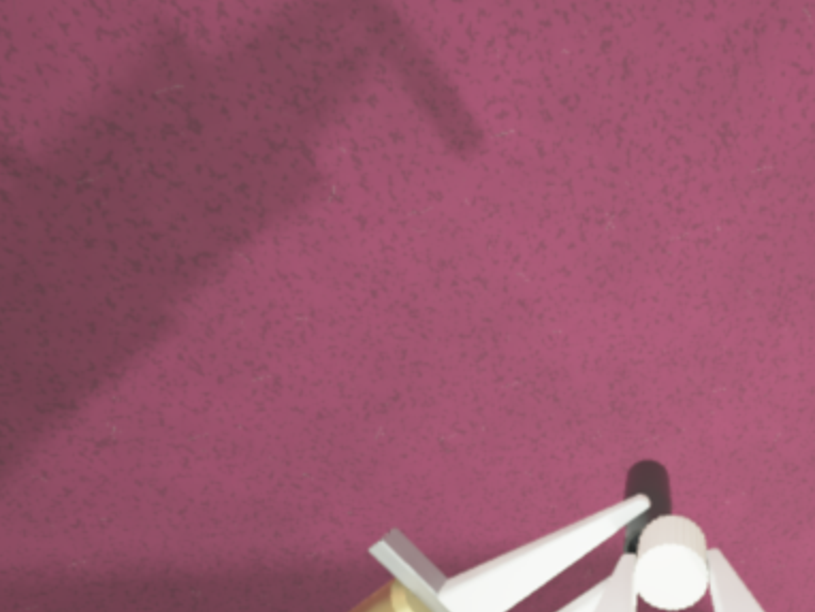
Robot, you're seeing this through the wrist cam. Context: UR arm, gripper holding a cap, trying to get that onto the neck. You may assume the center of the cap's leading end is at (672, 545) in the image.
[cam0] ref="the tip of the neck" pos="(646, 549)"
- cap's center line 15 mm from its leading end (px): (671, 571)
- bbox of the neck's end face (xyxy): [623, 527, 670, 569]
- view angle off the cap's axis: 28.4°
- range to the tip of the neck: 16.6 cm
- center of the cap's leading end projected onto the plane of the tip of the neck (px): (671, 538)
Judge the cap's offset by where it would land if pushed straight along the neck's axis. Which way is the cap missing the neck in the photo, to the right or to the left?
It's missing it to the right.
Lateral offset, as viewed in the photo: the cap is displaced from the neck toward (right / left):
Right
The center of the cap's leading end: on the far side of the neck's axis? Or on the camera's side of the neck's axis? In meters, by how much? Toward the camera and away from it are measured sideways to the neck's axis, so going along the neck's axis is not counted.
camera's side, 0.0035 m
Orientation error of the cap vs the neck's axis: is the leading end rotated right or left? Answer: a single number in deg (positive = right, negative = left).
3.4
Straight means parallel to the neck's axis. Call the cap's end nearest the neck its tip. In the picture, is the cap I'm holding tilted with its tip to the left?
No
